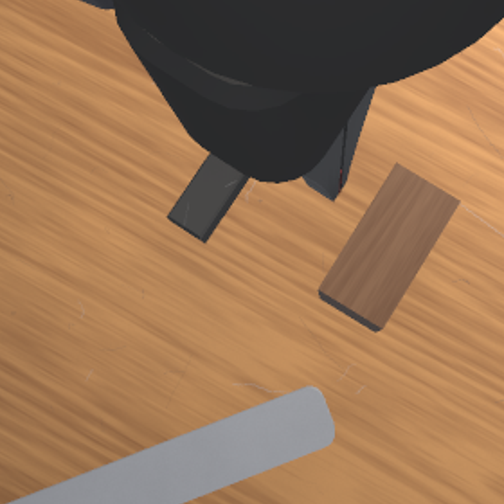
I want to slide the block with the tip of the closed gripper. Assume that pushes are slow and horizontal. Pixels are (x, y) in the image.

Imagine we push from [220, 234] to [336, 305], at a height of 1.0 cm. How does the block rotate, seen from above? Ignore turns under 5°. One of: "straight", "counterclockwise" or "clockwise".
counterclockwise
